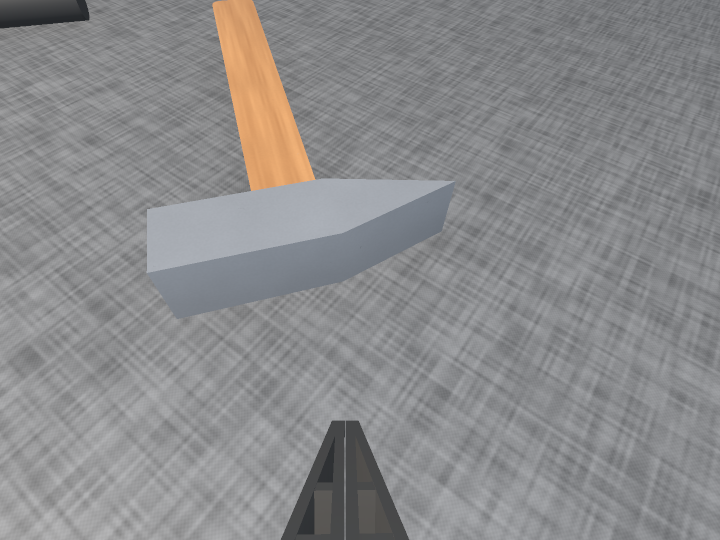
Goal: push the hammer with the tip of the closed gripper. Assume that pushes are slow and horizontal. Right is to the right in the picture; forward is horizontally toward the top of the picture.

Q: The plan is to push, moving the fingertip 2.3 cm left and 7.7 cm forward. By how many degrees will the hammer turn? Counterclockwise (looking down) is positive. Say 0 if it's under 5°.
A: 0

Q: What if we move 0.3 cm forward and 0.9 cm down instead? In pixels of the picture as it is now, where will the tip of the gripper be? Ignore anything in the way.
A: (345, 440)

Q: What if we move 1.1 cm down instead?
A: (345, 457)
